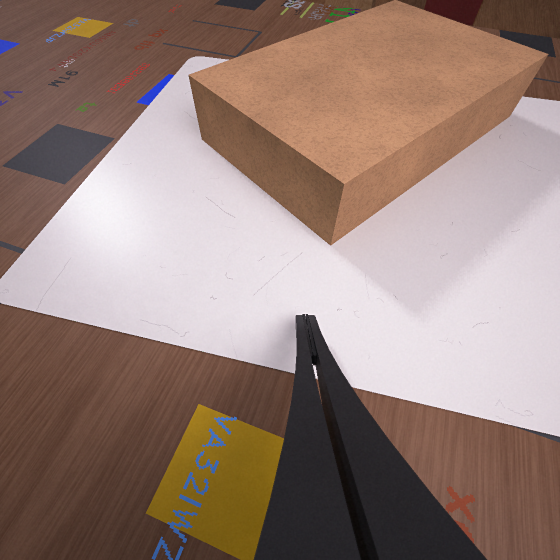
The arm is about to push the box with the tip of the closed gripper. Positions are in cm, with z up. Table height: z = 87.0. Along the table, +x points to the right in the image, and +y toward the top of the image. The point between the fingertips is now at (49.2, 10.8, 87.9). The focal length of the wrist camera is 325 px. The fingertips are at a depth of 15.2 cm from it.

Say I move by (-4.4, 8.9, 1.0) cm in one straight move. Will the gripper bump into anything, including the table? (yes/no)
no
